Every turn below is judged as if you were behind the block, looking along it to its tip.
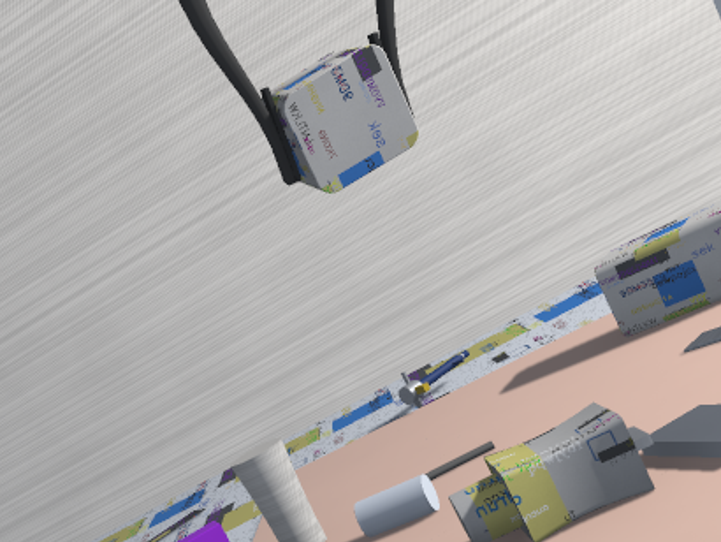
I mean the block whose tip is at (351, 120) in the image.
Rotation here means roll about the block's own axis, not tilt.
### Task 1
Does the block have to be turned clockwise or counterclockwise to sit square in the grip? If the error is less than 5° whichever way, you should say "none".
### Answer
Counterclockwise
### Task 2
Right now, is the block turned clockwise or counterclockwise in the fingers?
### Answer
Clockwise
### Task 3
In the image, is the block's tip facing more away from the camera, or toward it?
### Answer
Toward
